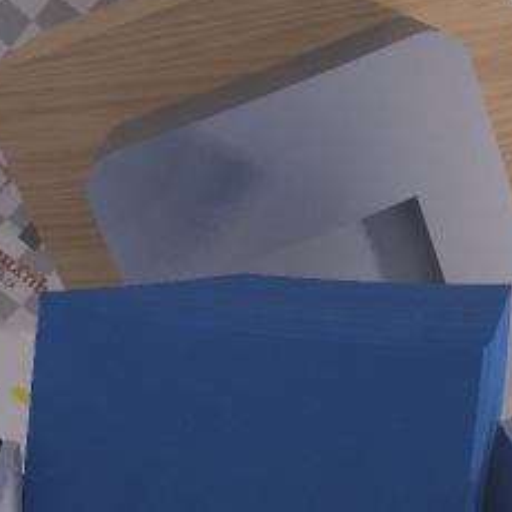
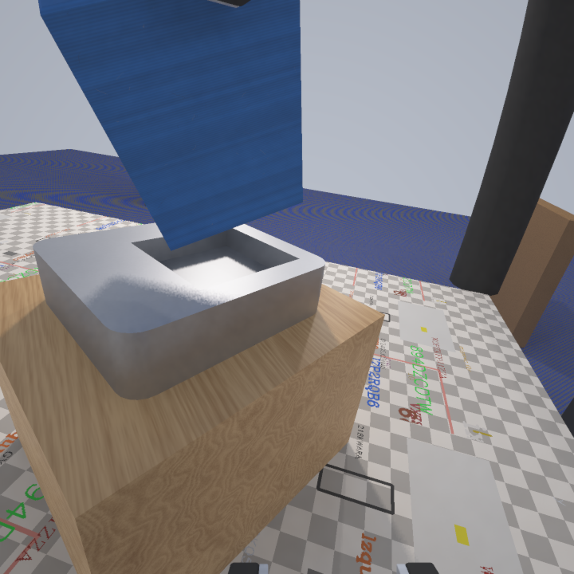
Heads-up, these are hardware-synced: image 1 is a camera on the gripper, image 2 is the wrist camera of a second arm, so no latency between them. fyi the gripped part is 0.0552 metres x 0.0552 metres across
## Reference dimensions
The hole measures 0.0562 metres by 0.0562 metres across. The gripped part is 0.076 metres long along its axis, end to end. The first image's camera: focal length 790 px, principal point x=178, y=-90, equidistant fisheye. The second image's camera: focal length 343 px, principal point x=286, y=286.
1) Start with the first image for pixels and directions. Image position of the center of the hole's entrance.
x=338, y=339
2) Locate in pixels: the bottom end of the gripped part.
x=363, y=411
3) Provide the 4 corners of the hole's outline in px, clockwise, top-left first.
x=182, y=284, x=416, y=195, x=476, y=379, x=264, y=459
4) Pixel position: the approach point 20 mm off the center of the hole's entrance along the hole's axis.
x=353, y=383
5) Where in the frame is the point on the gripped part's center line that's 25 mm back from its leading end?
x=332, y=442
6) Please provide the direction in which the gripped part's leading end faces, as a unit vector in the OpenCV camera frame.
[0.42, 0.37, 0.83]
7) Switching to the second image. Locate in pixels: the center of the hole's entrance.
x=216, y=250
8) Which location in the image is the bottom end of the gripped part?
x=217, y=184
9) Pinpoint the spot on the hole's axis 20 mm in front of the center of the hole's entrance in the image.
x=217, y=209
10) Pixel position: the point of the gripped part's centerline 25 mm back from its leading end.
x=202, y=131
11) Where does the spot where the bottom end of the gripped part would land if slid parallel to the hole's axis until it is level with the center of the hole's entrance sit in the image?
x=216, y=250
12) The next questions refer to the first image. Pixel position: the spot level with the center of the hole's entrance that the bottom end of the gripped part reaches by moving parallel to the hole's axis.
x=338, y=338
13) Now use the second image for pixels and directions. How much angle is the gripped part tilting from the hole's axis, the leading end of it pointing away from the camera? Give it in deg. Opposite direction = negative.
30
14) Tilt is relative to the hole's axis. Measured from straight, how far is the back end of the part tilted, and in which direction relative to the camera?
30°, toward the camera
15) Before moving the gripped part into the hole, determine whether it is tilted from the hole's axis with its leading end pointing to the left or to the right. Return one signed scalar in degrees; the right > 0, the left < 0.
14
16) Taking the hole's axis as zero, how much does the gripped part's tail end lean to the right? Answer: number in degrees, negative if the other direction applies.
-14
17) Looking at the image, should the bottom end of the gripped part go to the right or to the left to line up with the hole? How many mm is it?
0.2 mm right
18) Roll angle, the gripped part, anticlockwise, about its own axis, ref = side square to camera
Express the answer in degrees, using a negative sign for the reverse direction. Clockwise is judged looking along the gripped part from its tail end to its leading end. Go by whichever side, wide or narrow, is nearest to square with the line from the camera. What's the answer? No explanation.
7
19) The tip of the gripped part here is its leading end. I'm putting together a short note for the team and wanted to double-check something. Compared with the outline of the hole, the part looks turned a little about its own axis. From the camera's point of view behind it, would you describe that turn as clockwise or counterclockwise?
Clockwise
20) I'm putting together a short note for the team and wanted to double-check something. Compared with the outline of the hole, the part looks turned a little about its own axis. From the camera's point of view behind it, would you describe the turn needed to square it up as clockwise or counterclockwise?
Counterclockwise
